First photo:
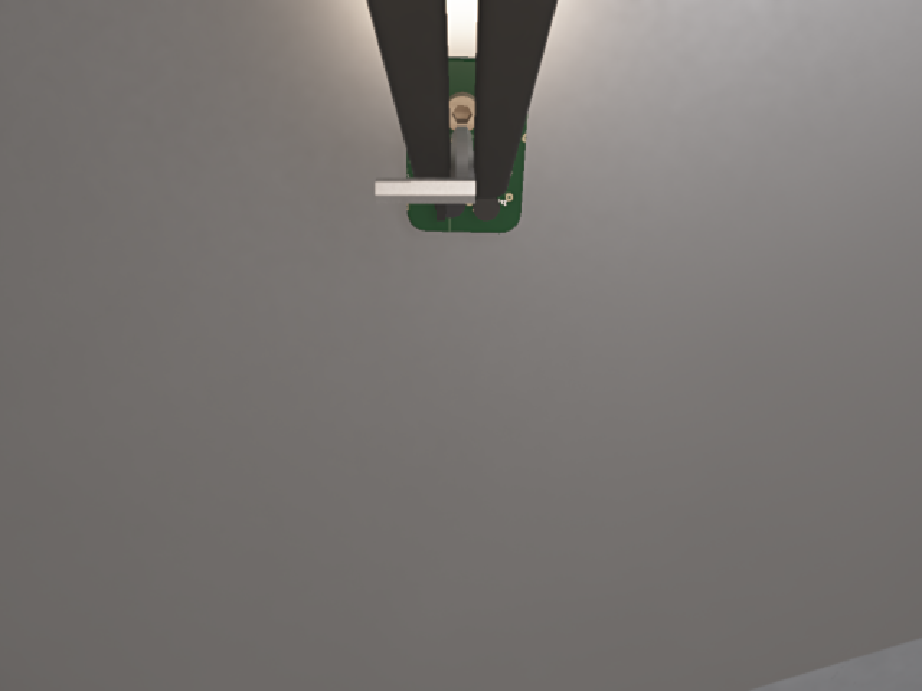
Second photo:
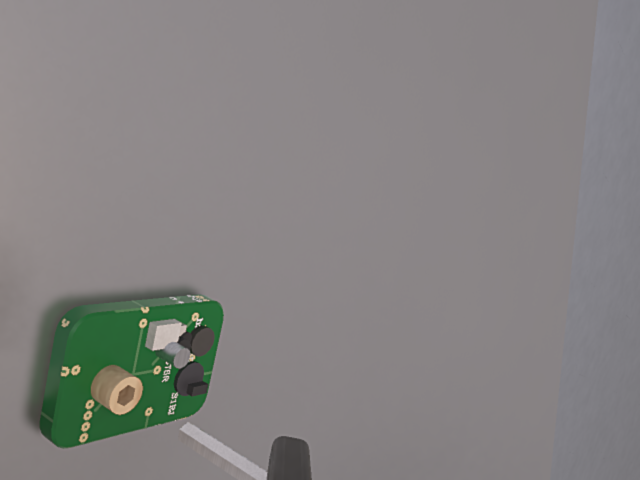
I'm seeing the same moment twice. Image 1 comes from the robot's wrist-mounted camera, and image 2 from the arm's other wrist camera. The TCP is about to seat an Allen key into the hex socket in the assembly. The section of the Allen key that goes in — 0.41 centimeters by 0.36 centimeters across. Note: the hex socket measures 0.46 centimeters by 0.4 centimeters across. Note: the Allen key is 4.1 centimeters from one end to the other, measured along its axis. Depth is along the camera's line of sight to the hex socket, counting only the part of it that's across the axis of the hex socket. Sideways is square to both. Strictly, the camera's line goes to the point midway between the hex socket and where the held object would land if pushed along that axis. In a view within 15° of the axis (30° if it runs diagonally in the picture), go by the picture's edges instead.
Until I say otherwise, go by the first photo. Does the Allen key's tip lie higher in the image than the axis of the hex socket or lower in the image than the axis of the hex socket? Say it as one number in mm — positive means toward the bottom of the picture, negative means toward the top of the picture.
0.8
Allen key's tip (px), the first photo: (461, 134)
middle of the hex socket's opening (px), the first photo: (462, 114)
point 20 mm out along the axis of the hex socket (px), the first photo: (462, 135)
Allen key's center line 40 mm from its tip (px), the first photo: (462, 193)
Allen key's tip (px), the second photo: (185, 431)
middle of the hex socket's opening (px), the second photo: (126, 395)
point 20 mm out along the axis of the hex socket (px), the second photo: (195, 441)
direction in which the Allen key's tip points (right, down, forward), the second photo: [-0.76, -0.29, 0.58]
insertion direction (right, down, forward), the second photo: [-0.76, -0.29, 0.58]
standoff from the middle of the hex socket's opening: 16.2 mm
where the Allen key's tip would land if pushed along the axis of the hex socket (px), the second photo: (129, 395)
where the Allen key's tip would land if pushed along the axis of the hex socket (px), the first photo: (461, 118)
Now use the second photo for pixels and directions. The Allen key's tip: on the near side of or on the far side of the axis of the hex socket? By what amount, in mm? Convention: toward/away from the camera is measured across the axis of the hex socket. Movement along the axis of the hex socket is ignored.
far side, 0.7 mm
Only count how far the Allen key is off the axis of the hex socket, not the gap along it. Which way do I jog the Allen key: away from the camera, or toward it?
toward
